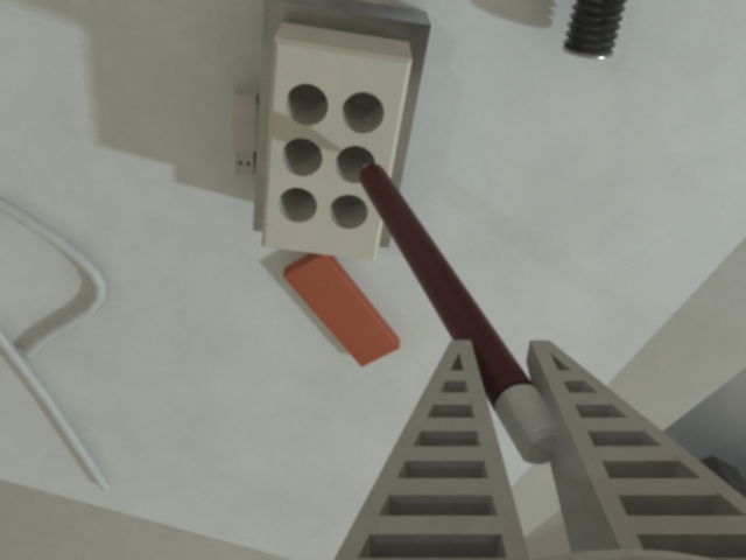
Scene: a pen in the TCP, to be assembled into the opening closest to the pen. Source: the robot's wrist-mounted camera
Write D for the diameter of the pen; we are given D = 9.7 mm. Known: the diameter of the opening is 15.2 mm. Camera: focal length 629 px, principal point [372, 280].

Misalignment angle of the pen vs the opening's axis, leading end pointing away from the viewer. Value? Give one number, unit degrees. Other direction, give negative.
+1
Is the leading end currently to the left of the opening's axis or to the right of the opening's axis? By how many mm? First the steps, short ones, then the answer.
Leading end at [364, 163], opening at [355, 165]
Gap along the axis ≈ 5.4 mm
Pushed straight in, it lands at [364, 157]
Its miss has a component of 8.5 px to the right
Scale that way ≈ 2.66 px/mm
Offset = 8.5 / 2.66 = 3.2 mm
Final answer: right, 3.2 mm
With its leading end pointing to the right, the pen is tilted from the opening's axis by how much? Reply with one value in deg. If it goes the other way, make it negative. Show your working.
Leading end at [364, 163]
50 mm back along its center line: [404, 226]
If it were straight, that would be at [362, 230]
The difference has a component of 42.2 px to the right
At about 3.3 px/mm, that's 42.2 / 3.3 = 12.8 mm
Its back end leans asin(12.8 / 50) = 15° that way, so its leading end points to the left
Final answer: -15
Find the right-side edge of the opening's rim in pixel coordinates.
[375, 165]
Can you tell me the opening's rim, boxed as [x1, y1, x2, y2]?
[335, 145, 375, 183]
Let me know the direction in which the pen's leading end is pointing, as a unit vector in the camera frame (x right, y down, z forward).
[-0.26, -0.53, 0.81]
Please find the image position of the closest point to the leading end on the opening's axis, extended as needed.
[355, 170]
